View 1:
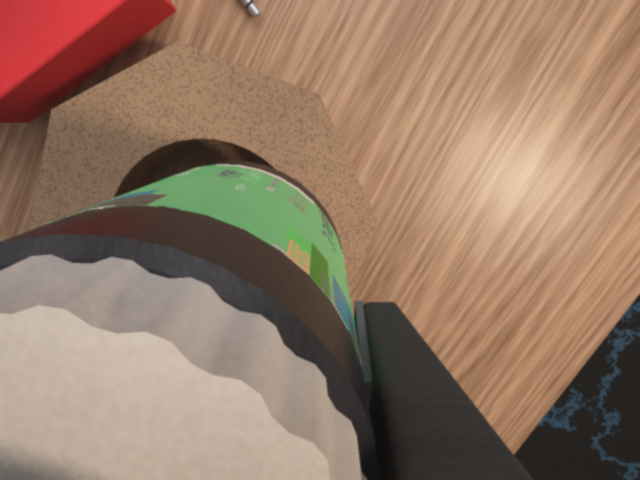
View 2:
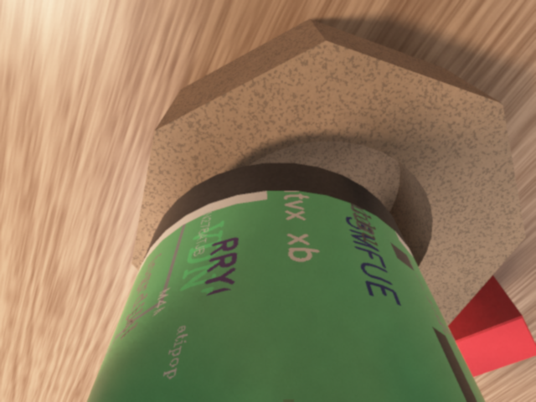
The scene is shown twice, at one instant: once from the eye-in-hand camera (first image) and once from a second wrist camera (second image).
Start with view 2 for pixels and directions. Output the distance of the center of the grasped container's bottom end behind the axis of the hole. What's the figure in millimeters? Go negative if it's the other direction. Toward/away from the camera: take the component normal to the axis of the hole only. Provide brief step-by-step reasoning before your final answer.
View 2: leading end at [276, 269], hole at [318, 244]
View 1: leading end at [239, 264], hole at [207, 239]
Let g be the gap along the axis, d the offset away from view 2's camera, and s the offset to the right in view 2
s ≈ -12.5 mm
In view 2 it looks 4.4 mm out along the axis: 0.64 g + 0.76 d + 0.06 s = 4.4
In view 1 it looks -0.5 mm out along the axis: 0.35 g - 0.6 d + 0.72 s = -0.5
Solving: g = 14.7 mm, d = -5.6 mm
=> -5.6

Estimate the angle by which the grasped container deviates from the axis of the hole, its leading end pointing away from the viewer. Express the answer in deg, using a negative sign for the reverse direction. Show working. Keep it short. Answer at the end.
Leading end at [276, 269]
30 mm back along its center line: [280, 376]
If it were straight, that would be at [280, 376]
The difference has a component of 0.0 px away from the viewer
At about 3.06 px/mm, that's 0.0 / 3.06 = 0.0 mm
Its back end leans asin(0.0 / 30) = 0° that way
=> 0

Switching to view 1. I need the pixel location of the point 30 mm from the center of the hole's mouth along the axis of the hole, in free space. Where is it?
[181, 267]

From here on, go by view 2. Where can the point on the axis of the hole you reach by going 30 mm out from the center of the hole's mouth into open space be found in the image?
[334, 326]

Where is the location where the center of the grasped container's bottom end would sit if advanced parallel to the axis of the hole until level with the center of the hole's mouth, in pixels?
[275, 234]

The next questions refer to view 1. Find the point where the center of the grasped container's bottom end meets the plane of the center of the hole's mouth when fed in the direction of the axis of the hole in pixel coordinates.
[246, 251]
